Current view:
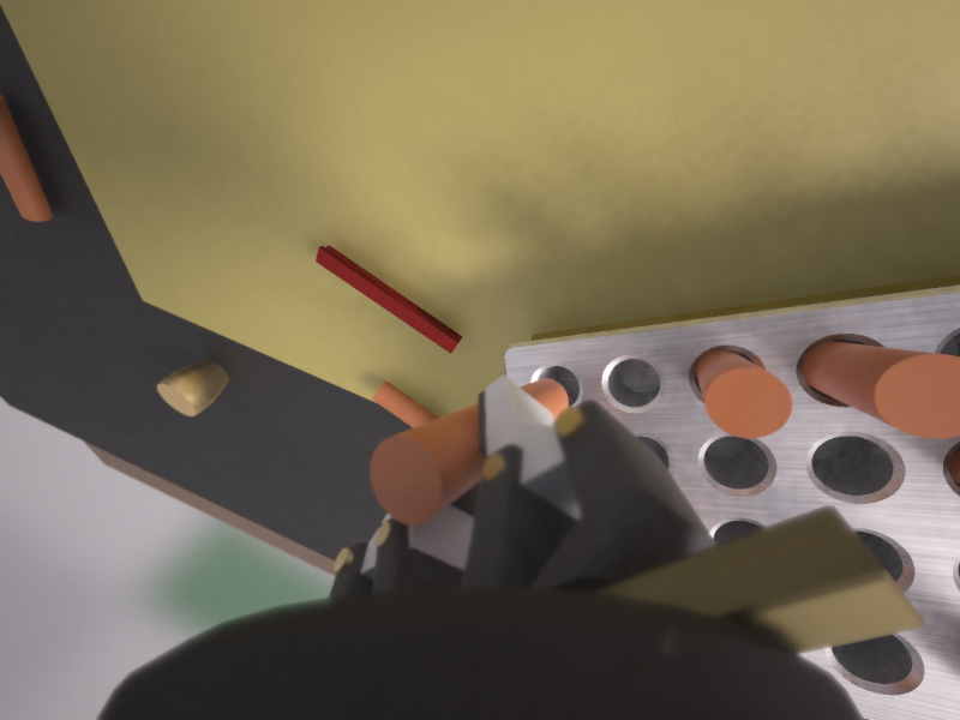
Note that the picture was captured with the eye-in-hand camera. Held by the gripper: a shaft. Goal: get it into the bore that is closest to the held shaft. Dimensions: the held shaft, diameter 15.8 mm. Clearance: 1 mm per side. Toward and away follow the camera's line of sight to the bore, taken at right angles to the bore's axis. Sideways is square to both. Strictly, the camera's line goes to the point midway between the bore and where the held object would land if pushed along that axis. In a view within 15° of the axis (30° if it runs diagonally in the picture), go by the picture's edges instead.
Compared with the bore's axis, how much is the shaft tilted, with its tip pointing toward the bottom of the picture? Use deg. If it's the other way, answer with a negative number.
0
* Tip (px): (546, 400)
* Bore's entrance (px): (555, 388)
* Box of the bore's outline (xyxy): [534, 366, 578, 410]
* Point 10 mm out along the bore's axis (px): (548, 392)
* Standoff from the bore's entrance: 15.5 mm
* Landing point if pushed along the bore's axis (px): (558, 393)
